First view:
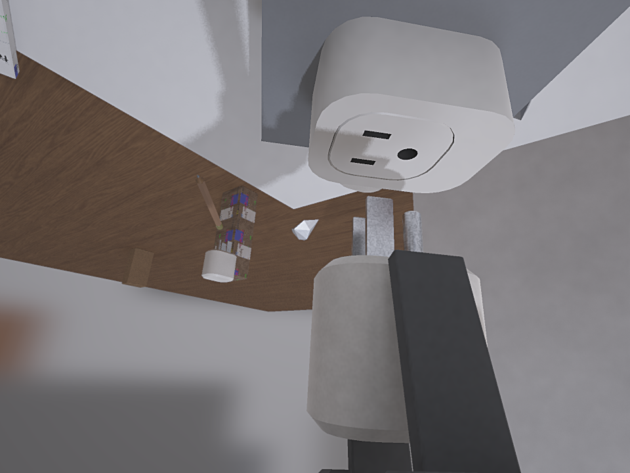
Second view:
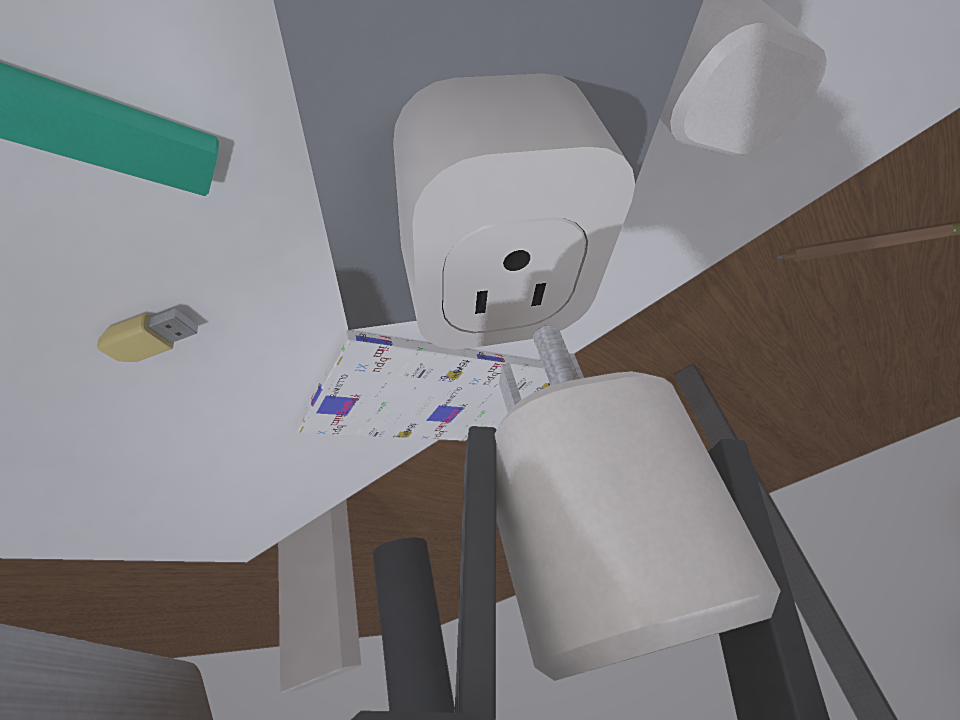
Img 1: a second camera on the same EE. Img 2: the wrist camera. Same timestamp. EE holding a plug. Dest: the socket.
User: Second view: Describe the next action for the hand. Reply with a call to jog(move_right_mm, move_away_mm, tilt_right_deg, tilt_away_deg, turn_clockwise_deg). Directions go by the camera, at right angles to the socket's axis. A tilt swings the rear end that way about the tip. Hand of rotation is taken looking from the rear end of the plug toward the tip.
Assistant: jog(-0.1, 0.3, 0, 0, 0)
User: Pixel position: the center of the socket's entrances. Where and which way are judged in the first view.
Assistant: (387,151)
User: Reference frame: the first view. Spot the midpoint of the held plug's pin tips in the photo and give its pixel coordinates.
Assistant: (390,211)
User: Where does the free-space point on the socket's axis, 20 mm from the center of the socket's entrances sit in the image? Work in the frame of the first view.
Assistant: (389,217)
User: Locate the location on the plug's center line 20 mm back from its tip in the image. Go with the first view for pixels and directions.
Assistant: (391,287)
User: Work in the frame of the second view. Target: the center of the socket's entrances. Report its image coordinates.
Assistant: (513,281)
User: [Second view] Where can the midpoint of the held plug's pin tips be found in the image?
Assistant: (539,351)
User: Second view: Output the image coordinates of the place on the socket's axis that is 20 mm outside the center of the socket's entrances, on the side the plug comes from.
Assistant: (542,360)
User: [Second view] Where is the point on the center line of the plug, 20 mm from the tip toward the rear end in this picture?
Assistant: (575,448)
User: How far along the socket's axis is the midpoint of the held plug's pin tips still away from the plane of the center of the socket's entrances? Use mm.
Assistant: 18.1 mm
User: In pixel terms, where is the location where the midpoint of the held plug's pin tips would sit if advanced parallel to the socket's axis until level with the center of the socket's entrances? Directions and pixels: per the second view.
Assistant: (513,280)
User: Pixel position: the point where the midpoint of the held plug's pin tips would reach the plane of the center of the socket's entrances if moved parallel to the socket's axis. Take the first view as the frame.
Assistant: (388,151)
